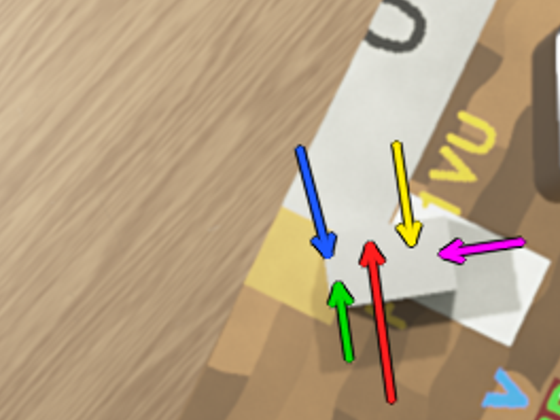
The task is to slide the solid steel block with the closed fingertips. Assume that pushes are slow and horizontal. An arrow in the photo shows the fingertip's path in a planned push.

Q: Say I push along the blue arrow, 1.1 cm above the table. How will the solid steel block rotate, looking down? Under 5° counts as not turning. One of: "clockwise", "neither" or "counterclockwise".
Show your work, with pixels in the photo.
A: The push goes from [299, 149] to [327, 254].
In the photo, it goes mostly down.
The center of mass is at [390, 261].
The push's line passes left of the center of mass.
Pushing down, left of the center of mass, turns it counterclockwise.
Answer: counterclockwise
